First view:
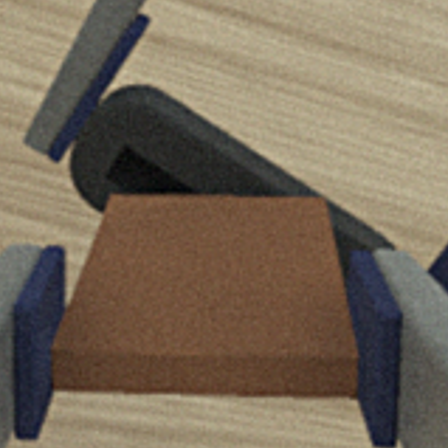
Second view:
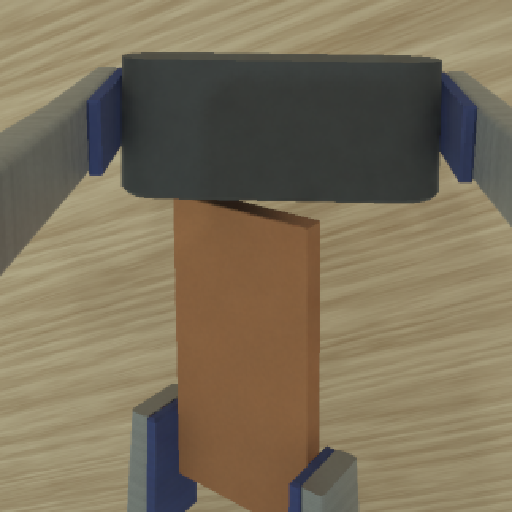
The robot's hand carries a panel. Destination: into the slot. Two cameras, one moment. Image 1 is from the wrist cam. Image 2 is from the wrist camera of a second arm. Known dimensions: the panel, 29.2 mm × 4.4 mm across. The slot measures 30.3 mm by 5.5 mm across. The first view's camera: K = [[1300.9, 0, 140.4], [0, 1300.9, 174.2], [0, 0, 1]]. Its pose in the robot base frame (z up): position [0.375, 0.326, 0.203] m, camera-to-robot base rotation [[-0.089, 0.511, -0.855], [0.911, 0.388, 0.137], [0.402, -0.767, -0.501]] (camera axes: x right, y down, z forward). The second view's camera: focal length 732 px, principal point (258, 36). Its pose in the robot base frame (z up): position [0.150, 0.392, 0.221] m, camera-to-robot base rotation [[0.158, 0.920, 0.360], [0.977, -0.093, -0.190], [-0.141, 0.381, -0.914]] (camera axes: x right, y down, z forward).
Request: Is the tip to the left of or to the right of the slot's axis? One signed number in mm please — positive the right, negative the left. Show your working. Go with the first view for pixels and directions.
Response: Tip at (217, 211), slot at (205, 220)
Gap along the axis ≈ 2.7 mm
Pushed straight in, it lands at (217, 207)
Its miss has a component of 11.9 px to the right
Scale that way ≈ 7.17 px/mm
Offset = 11.9 / 7.17 = 1.7 mm
Answer: +1.7
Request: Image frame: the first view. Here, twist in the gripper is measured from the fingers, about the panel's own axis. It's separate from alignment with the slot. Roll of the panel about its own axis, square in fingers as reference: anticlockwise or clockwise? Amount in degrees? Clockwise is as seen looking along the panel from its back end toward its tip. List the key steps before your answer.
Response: Across its tip, its midline runs from (111, 209) to (324, 212)
Square in the fingers, that would run from (111, 208) to (324, 213)
So it's rolled about 1° anticlockwise
Answer: 1° anticlockwise
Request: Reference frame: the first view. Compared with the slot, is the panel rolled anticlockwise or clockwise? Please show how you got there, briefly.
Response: Across its tip, its midline runs from (111, 209) to (324, 212)
Matched to the slot, that would run from (128, 153) to (305, 268)
So it's rolled about 33° anticlockwise
Answer: anticlockwise
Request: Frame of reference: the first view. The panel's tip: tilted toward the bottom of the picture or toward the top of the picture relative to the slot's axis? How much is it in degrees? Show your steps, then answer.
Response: Tip at (217, 211)
50 mm back along its center line: (205, 347)
If it were straight, that would be at (219, 314)
The difference has a component of 34.1 px toward the bottom of the picture
At about 9.63 px/mm, that's 34.1 / 9.63 = 3.5 mm
Its back end leans asin(3.5 / 50) = 4° that way, so its tip points toward the top of the picture
Answer: 4° up
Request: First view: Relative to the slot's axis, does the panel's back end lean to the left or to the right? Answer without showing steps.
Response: left
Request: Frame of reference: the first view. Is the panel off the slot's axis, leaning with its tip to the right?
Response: yes
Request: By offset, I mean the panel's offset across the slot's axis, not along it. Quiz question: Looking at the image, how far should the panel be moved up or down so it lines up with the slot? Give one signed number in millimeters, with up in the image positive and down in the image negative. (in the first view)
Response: -1.9 mm
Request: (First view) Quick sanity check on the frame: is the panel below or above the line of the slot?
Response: Above
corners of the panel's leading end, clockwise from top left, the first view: (111, 194), (324, 197), (324, 228), (111, 225)
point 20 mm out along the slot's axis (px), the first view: (204, 254)
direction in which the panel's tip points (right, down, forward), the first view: [0.08, -0.25, 0.97]
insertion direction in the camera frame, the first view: [0.05, -0.18, 0.98]
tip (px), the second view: (243, 206)
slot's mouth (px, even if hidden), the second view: (241, 187)
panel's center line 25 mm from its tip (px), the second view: (244, 338)
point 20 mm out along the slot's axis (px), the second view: (240, 295)
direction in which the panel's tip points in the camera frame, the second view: [-0.01, -0.99, -0.13]
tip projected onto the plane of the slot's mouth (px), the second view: (243, 191)
